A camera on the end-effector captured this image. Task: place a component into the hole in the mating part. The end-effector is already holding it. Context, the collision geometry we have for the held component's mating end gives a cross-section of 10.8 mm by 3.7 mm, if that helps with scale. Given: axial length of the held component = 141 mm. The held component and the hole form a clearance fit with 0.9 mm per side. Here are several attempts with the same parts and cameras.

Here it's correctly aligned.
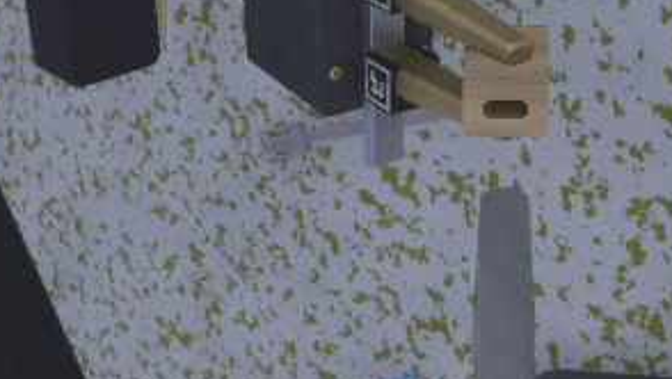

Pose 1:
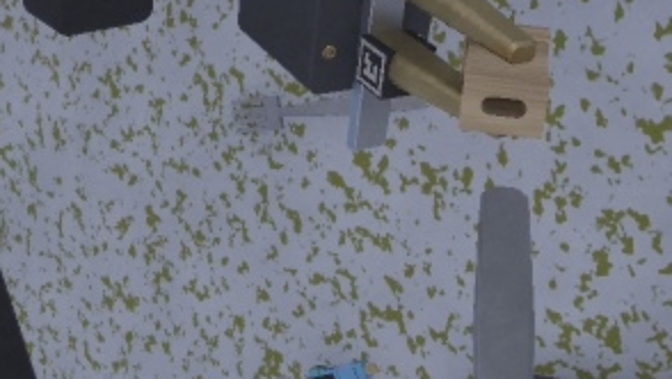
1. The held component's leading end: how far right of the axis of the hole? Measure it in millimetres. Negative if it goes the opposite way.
0.5
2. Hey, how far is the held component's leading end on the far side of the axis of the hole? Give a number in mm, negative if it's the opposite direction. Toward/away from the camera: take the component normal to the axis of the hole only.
0.7
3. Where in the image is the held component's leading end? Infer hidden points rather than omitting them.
(504, 191)
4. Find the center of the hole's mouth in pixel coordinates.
(503, 107)
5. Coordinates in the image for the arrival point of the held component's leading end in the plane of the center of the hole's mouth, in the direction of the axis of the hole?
(505, 109)

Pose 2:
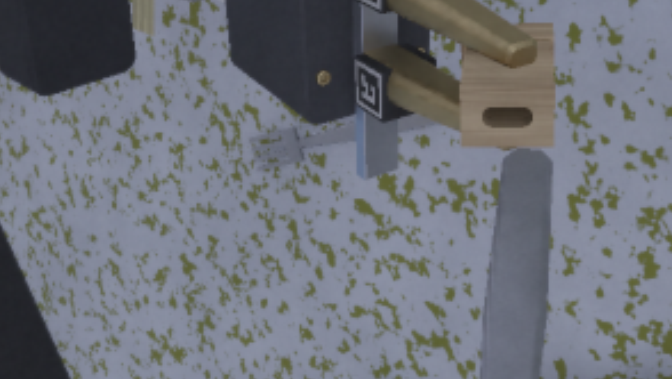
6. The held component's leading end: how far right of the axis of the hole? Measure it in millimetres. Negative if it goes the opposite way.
4.7
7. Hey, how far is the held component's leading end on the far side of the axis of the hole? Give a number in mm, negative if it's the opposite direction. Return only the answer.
-2.4
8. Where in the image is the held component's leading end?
(528, 153)
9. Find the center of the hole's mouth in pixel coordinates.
(507, 117)
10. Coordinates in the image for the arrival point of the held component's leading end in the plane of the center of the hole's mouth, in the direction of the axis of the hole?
(526, 107)

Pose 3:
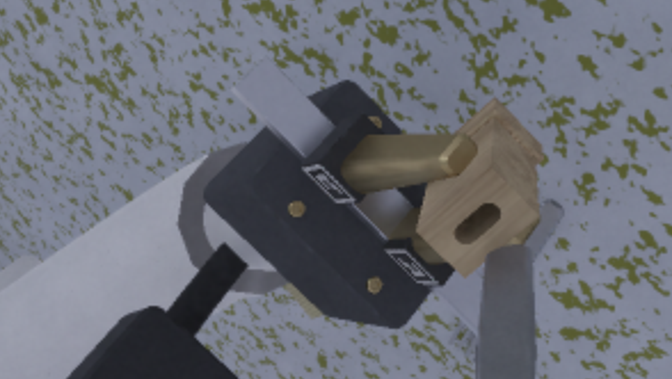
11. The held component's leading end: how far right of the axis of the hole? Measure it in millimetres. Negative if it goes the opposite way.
7.4
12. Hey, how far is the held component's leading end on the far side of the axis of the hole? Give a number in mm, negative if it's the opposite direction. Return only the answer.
6.0
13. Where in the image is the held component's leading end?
(508, 250)
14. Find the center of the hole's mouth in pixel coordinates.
(477, 223)
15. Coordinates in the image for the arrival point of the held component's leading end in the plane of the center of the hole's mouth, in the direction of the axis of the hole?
(508, 249)

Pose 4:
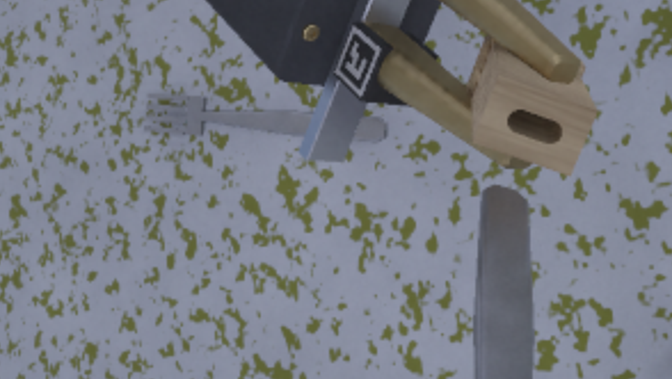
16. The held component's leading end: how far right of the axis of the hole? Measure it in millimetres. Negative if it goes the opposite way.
-8.9
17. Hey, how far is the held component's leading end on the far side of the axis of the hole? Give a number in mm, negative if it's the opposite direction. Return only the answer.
13.7
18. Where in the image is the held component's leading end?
(504, 191)
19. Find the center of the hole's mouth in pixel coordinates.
(535, 127)
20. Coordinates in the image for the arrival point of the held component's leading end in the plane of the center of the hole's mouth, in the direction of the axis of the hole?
(504, 191)

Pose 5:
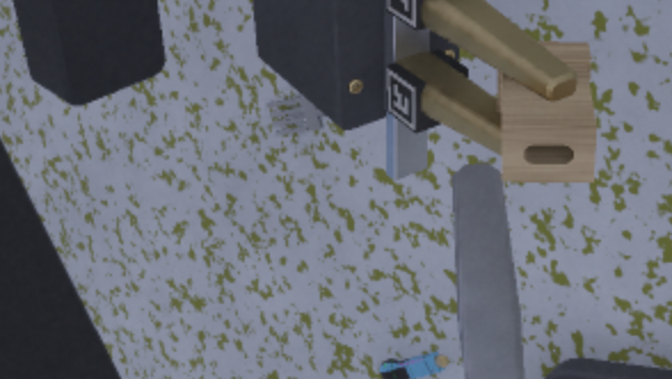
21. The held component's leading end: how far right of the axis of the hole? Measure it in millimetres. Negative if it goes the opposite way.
-17.0
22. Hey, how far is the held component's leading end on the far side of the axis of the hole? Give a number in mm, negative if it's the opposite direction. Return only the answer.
-10.9
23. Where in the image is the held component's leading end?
(475, 168)
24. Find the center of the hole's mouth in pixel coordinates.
(548, 154)
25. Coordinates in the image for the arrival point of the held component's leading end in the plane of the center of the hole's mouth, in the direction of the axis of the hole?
(478, 116)

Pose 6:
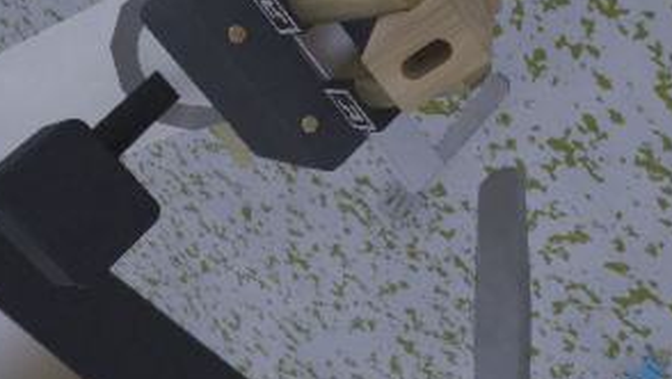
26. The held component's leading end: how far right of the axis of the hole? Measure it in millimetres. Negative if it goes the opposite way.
18.8
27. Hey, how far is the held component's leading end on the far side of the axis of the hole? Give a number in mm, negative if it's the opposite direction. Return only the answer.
23.2
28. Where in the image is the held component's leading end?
(501, 173)
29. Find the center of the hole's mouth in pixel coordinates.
(426, 59)
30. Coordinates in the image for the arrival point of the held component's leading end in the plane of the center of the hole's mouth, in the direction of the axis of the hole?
(501, 164)

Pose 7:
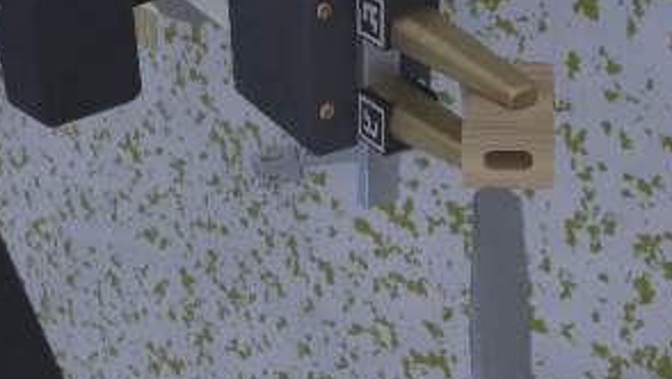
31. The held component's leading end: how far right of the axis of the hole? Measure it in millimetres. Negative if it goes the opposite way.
-2.4
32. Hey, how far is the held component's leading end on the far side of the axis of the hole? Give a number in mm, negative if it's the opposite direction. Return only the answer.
-4.9
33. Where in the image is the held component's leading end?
(497, 191)
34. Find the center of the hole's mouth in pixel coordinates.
(508, 160)
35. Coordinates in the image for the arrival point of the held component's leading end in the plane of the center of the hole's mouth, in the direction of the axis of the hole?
(498, 142)
